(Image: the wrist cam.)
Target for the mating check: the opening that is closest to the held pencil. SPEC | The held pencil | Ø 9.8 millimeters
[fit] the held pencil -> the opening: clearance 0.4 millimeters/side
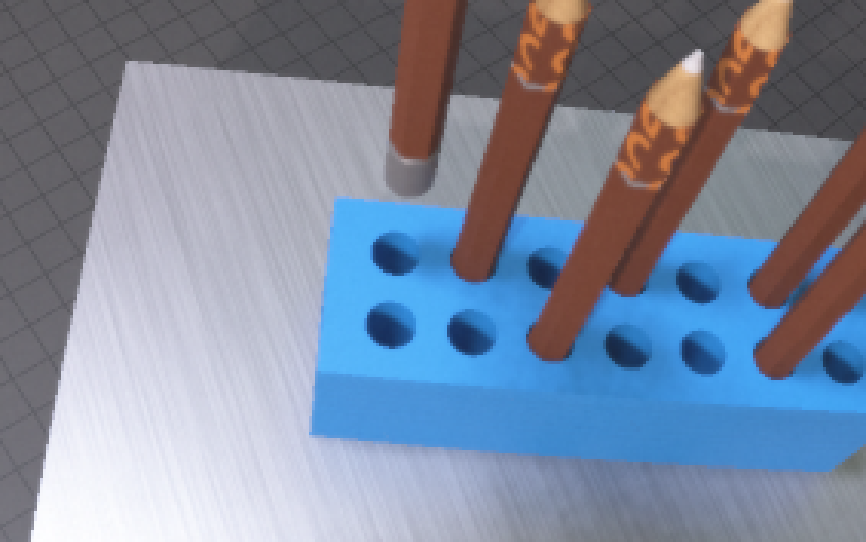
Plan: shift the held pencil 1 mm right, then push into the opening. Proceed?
Yes. It's already straight, so go ahead.
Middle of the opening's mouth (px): [395, 253]
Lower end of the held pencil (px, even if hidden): [408, 178]
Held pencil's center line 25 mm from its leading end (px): [420, 103]
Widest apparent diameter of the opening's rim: 50 px
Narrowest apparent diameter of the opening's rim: 43 px
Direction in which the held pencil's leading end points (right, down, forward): [-0.03, 0.52, 0.85]
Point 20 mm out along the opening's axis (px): [406, 205]
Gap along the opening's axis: 30 mm
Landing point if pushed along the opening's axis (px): [392, 252]
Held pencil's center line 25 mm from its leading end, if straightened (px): [425, 103]
